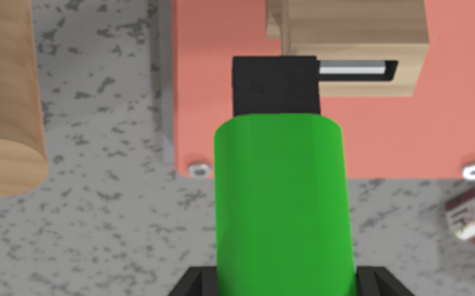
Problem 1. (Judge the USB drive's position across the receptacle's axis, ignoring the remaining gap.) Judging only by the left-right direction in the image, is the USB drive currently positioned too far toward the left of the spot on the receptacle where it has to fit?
Yes
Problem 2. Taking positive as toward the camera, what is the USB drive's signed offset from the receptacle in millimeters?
+6.6 mm
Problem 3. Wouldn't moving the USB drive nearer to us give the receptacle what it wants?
No
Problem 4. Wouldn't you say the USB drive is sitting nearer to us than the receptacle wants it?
Yes
